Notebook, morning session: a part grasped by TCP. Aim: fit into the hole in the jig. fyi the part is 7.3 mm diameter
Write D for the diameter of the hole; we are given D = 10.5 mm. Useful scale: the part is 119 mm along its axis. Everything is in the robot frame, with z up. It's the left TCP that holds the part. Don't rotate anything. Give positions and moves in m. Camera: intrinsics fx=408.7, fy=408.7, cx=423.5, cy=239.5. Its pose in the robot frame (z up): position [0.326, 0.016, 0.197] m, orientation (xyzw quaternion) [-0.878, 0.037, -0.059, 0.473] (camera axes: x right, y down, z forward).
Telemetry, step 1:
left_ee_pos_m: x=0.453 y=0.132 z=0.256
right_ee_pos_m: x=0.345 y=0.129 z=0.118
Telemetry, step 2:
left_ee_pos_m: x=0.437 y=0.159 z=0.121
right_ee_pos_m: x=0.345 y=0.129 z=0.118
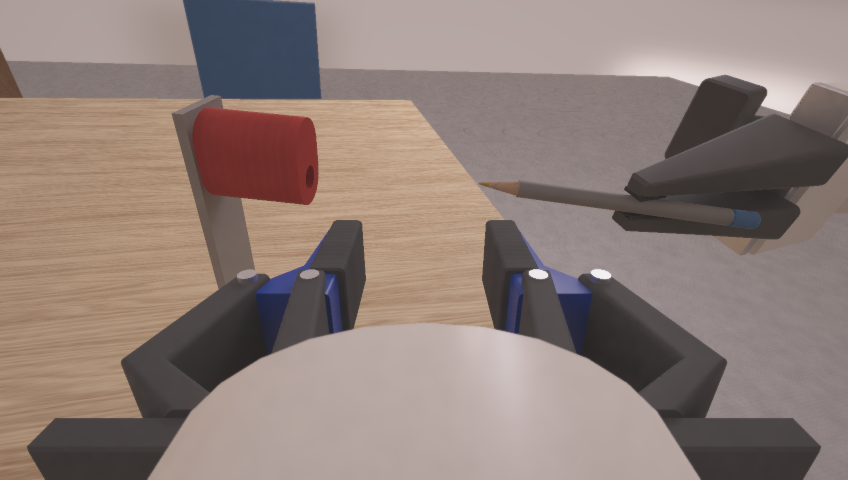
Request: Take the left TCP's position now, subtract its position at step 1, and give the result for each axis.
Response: x=-0.016 y=0.027 z=-0.135

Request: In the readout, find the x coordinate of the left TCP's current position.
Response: 0.437 m

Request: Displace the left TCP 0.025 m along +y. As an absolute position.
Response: x=0.437 y=0.184 z=0.121
